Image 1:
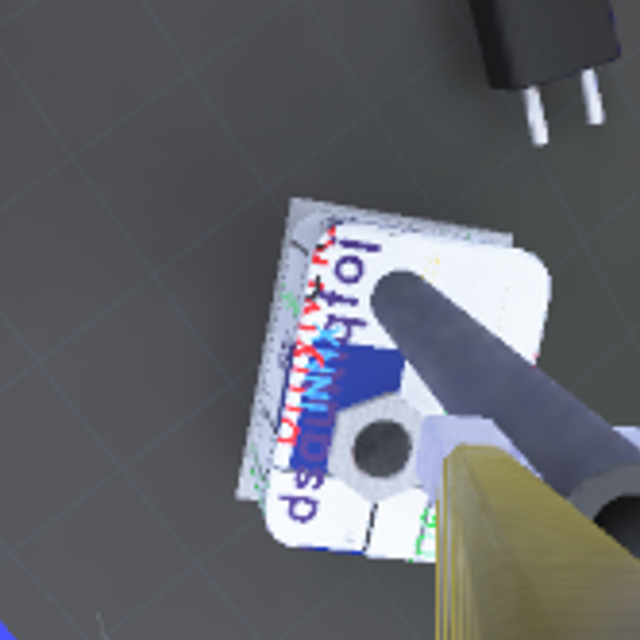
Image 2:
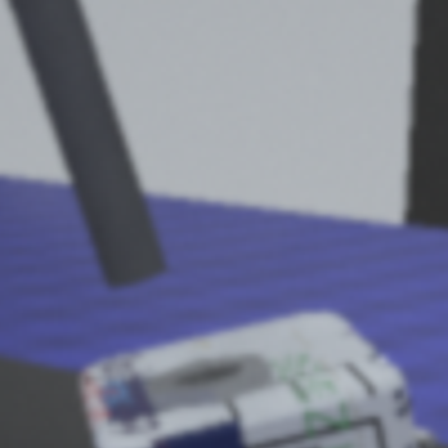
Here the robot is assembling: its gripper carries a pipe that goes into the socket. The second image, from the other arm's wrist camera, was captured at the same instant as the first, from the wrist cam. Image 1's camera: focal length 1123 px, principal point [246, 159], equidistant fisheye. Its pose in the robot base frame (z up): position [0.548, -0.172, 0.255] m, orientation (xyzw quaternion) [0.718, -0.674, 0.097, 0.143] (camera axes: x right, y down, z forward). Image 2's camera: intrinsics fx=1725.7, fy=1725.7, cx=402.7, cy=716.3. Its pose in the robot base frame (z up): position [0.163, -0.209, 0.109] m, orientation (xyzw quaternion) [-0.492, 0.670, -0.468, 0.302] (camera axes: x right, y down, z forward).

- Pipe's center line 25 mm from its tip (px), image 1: [421, 321]
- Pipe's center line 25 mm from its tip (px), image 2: [95, 151]
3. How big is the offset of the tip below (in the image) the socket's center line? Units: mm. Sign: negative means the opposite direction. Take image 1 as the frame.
-35.5
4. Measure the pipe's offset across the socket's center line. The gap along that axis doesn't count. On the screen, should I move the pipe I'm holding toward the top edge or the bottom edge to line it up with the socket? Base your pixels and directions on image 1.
bottom
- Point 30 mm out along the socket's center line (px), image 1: [416, 493]
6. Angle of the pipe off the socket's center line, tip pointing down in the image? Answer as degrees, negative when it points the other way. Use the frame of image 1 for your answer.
0
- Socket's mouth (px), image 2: [206, 373]
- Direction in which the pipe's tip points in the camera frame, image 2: [0.26, 0.86, 0.44]
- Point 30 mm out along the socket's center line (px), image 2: [168, 208]
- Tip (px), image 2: [137, 277]
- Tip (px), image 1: [401, 300]
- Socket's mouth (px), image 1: [383, 449]
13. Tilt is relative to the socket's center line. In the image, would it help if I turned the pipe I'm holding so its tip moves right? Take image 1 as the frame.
No
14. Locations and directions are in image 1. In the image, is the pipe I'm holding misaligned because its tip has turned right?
Yes
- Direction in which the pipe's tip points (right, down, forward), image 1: [-0.01, -0.03, 1.00]
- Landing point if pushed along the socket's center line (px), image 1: [386, 290]
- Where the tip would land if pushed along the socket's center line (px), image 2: [154, 345]
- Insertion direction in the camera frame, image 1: [-0.10, -0.03, 0.99]
